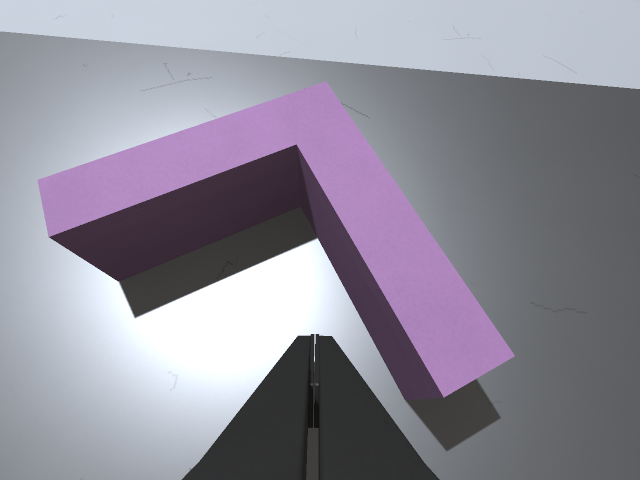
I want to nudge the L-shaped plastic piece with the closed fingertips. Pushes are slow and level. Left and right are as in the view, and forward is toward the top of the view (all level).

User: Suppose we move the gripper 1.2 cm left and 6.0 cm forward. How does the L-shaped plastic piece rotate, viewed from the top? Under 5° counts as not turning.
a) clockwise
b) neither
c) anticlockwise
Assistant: b

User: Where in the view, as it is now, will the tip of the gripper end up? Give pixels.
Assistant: [280, 162]

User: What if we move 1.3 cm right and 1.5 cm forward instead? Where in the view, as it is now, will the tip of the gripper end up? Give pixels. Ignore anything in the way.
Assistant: [363, 293]

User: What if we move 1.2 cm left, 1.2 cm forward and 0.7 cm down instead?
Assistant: [274, 311]

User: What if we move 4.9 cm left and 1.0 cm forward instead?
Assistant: [133, 311]

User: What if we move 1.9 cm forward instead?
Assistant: [315, 282]
